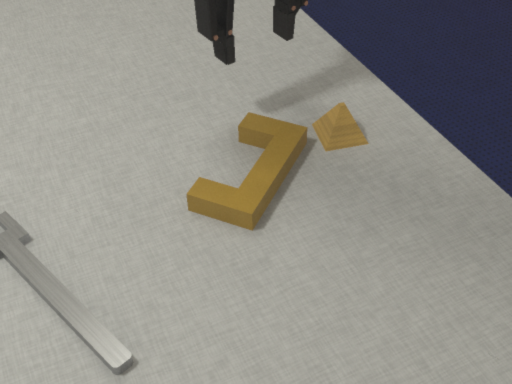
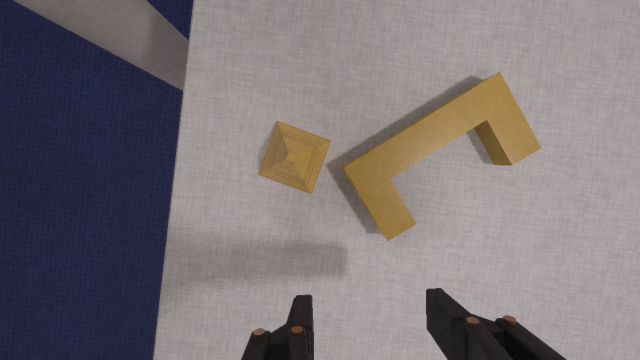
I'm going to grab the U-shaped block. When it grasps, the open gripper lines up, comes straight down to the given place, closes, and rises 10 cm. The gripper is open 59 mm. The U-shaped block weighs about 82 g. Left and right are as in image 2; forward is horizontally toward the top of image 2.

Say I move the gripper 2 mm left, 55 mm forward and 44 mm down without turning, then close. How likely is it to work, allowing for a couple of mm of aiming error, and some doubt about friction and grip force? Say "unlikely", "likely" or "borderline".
unlikely
